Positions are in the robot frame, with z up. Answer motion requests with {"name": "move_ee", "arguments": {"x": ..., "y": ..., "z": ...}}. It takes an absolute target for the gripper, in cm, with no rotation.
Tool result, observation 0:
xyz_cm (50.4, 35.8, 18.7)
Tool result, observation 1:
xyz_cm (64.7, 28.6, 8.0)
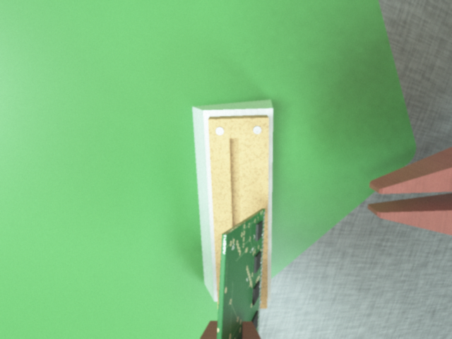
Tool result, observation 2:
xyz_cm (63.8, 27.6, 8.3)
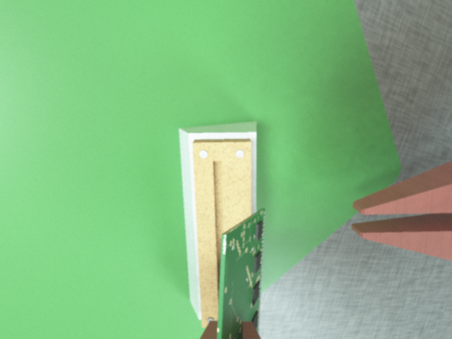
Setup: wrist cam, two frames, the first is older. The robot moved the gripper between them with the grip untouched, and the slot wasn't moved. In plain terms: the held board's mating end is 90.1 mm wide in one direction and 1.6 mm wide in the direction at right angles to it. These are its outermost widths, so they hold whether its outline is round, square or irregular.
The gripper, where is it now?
(63.8, 27.6, 8.3)
